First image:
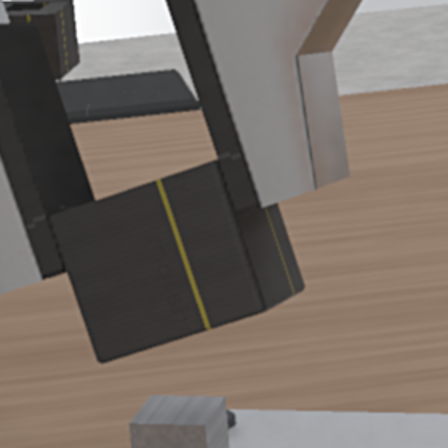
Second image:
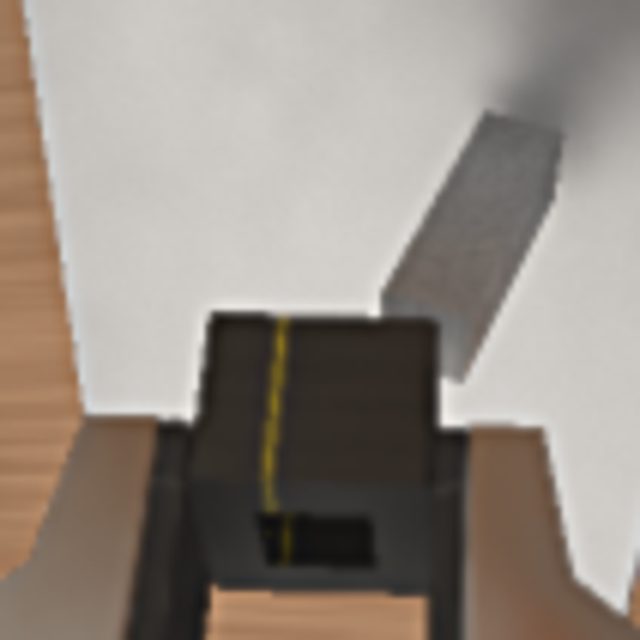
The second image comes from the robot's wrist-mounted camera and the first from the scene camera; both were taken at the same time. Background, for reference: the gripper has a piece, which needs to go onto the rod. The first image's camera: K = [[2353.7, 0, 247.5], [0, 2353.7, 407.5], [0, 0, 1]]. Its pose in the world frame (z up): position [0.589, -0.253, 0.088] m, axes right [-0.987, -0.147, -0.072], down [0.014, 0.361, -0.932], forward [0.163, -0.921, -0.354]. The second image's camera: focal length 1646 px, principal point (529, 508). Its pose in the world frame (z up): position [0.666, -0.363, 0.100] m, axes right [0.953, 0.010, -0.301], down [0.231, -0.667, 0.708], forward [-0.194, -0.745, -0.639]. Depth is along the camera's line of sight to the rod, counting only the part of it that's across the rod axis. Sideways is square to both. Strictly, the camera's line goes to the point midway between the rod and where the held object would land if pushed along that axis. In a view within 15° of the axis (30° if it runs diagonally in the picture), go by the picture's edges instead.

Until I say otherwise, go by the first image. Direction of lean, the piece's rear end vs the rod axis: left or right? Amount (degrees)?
14° left
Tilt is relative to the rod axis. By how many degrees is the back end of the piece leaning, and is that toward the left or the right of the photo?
14°, toward the left.
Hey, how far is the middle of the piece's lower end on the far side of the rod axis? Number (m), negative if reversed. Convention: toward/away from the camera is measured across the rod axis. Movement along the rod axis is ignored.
-0.004
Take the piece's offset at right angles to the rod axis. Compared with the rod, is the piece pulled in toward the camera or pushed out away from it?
Pulled in
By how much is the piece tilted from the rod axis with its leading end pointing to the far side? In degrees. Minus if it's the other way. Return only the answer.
-16
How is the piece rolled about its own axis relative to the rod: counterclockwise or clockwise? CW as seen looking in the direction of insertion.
Counterclockwise
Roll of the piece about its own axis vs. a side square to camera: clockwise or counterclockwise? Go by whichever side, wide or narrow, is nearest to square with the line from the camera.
Clockwise
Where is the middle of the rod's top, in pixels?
(177, 409)
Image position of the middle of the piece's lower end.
(204, 326)
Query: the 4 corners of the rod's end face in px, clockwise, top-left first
(151, 395), (225, 396), (205, 425), (128, 423)
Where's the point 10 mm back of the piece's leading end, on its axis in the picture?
(168, 219)
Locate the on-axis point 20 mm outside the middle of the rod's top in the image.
(159, 198)
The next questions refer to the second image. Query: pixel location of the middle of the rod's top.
(423, 338)
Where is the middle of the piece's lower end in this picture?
(331, 377)
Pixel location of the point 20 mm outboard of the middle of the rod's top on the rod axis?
(325, 525)
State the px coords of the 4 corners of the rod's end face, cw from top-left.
(381, 291), (470, 317), (463, 384), (378, 358)
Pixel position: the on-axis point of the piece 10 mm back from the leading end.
(321, 497)
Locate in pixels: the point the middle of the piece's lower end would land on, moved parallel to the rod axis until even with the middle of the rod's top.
(376, 299)
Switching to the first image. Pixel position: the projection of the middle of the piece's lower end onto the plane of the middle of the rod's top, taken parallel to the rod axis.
(212, 421)
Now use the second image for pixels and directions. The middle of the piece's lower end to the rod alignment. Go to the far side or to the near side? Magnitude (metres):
0.001 m to the far side
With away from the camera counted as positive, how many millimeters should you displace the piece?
1 mm
